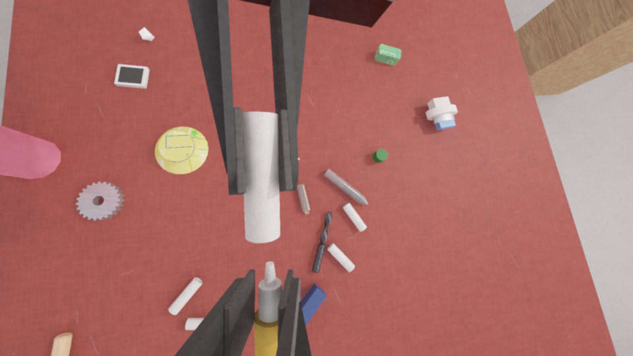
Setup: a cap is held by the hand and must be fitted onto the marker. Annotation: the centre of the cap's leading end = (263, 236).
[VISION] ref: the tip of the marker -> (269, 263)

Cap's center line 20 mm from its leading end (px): (261, 186)
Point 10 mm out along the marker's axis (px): (269, 240)
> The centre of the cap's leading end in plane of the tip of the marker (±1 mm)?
No
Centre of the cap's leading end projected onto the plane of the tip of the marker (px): (263, 264)
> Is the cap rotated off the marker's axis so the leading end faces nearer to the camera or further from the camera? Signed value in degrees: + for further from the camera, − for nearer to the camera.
0.0
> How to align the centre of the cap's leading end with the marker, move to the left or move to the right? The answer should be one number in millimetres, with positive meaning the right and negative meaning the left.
2.4
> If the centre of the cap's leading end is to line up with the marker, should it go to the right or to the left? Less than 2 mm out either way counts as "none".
Right
